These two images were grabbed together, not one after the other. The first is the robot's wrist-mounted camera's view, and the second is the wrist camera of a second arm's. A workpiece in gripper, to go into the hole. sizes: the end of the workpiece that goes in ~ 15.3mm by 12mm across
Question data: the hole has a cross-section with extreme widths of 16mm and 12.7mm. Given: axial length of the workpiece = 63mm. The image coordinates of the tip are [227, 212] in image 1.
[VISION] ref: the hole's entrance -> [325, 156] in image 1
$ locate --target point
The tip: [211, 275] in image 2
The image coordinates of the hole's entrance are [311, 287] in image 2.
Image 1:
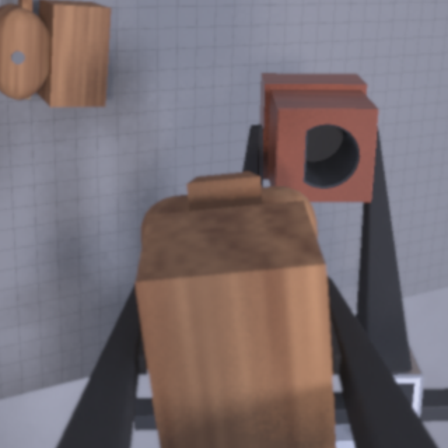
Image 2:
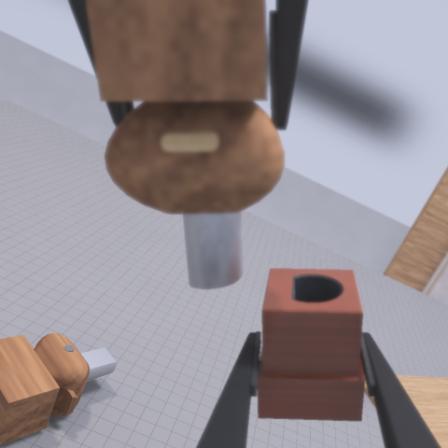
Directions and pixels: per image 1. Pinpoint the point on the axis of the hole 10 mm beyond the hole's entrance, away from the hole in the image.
[333, 171]
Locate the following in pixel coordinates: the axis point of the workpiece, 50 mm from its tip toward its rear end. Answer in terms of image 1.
[238, 337]
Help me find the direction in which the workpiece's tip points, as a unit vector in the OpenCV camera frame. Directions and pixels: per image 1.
[-0.01, -0.29, 0.96]
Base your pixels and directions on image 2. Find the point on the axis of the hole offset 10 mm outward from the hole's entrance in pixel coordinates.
[312, 252]
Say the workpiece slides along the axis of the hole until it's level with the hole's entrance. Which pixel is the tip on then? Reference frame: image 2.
[213, 306]
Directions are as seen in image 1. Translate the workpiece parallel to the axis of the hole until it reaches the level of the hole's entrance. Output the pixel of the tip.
[226, 198]
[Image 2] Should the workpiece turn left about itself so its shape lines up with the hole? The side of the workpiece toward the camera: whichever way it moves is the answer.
yes
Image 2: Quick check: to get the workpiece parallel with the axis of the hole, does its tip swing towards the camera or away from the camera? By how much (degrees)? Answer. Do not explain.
0 degrees
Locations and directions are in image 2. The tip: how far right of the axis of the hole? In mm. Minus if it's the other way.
-25.2
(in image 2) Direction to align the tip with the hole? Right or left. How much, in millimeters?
right, 25.2 mm
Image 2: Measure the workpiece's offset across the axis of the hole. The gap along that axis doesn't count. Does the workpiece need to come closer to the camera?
No.
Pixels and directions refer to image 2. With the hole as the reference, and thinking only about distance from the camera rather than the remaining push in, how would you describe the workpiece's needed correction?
Further from the camera
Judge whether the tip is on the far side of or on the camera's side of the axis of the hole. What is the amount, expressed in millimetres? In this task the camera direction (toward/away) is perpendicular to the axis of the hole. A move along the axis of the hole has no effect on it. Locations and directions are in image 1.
far side, 3.9 mm
